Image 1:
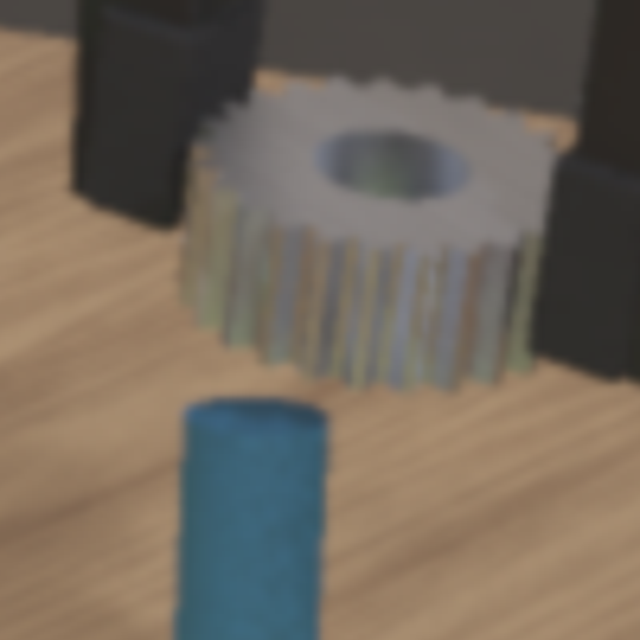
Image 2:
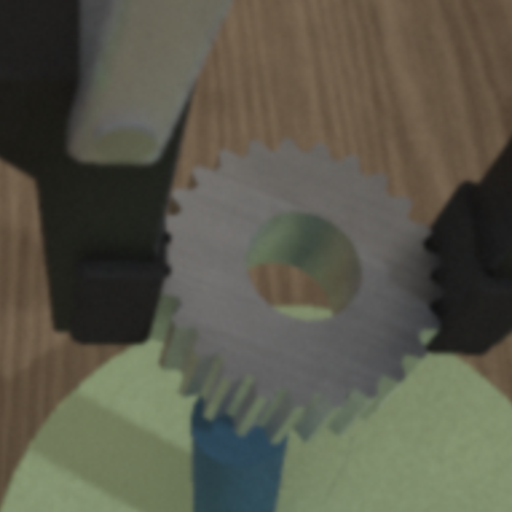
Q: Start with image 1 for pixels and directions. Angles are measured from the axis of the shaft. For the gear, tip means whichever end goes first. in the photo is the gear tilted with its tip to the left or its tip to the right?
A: left
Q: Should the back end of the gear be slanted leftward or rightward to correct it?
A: It should be slanted leftward.
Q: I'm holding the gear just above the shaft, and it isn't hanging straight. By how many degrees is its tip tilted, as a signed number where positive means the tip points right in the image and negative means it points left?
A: -4°
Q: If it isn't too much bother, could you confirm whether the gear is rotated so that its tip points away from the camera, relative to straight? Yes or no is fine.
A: Yes
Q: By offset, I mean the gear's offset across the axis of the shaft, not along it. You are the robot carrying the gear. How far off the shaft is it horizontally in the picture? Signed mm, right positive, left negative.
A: +8.8 mm
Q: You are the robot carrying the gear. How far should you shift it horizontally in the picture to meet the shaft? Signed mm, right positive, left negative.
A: -8.8 mm
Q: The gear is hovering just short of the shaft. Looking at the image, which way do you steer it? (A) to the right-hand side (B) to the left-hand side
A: B
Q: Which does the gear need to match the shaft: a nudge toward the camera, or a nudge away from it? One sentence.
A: It needs a nudge toward the camera.
